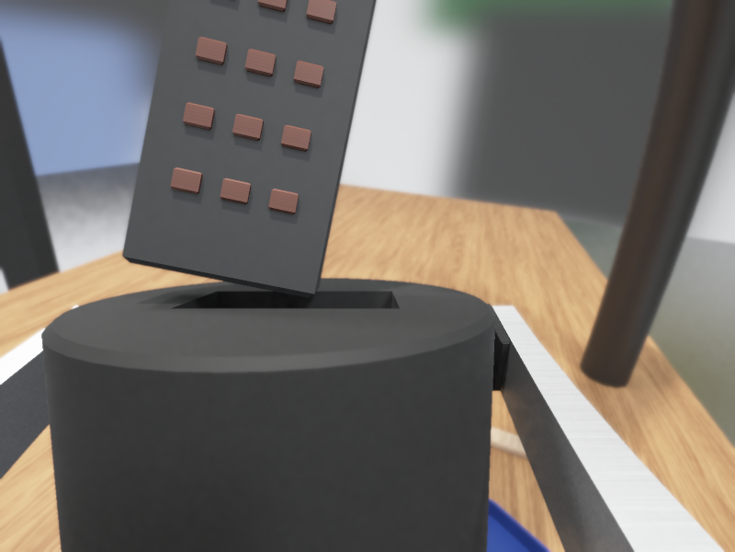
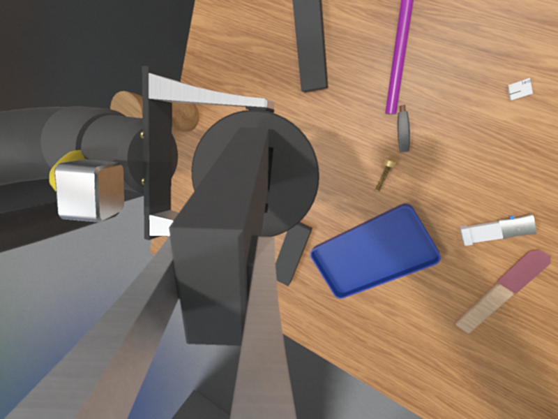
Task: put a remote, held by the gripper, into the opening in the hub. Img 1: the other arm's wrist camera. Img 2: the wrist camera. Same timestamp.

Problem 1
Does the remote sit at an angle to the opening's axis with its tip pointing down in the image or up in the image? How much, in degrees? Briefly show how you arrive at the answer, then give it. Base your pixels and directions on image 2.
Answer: Tip at [254, 157]
50 mm back along its center line: [244, 189]
If it were straight, that would be at [236, 166]
The difference has a component of 23.5 px down in the image
At about 2.27 px/mm, that's 23.5 / 2.27 = 10.4 mm
Its back end leans asin(10.4 / 50) = 12° that way, so its tip points up in the image
Answer: up, 12 degrees
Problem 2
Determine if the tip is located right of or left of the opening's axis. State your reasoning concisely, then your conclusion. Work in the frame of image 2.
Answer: Tip at [254, 157], opening at [253, 179]
Gap along the axis ≈ 4.1 mm
Pushed straight in, it lands at [255, 157]
Its miss has a component of 2.9 px right
Scale that way ≈ 1.6 px/mm
Offset = 2.9 / 1.6 = 1.8 mm
Answer: right
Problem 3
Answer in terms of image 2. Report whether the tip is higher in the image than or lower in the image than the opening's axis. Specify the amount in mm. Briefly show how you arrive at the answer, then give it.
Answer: Tip at [254, 157], opening at [253, 179]
Gap along the axis ≈ 4.1 mm
Pushed straight in, it lands at [255, 157]
Its miss has a component of 21.9 px up in the image
Scale that way ≈ 1.63 px/mm
Offset = 21.9 / 1.63 = 13.4 mm
Answer: higher, 13.4 mm
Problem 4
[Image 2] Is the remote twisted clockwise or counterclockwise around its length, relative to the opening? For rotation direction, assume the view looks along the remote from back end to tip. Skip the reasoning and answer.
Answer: counterclockwise
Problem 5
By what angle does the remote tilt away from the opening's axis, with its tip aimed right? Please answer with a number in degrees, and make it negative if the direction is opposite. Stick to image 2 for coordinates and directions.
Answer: -3
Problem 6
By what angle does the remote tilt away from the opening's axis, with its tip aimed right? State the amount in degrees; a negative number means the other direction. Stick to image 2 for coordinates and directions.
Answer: -3
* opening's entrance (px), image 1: [296, 298]
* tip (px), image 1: [231, 278]
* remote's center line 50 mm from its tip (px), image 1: [277, 39]
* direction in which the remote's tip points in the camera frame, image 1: [-0.20, 0.98, 0.02]
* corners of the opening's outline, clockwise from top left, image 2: [238, 143], [273, 147], [267, 213], [233, 209]
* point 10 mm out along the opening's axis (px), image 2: [250, 181]
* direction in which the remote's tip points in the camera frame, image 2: [0.02, -0.44, 0.90]
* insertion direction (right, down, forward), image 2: [0.08, -0.24, 0.97]
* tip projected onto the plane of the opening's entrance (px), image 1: [231, 298]
